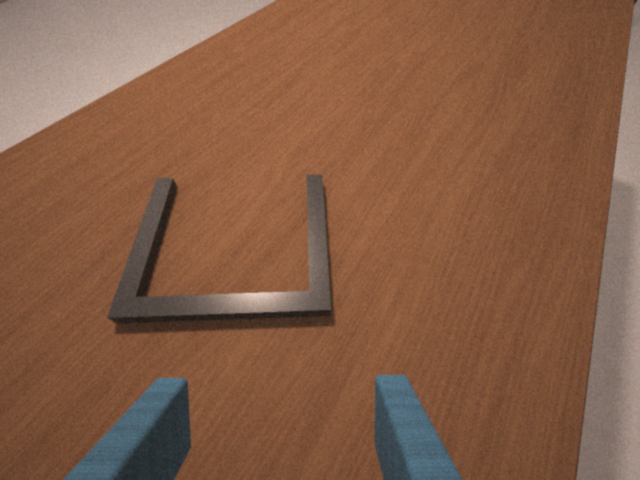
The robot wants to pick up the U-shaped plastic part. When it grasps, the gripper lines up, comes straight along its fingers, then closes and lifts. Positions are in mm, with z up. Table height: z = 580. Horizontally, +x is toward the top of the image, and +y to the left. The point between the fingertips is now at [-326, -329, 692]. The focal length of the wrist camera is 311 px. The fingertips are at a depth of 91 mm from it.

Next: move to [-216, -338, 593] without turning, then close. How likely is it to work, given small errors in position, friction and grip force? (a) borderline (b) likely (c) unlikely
b
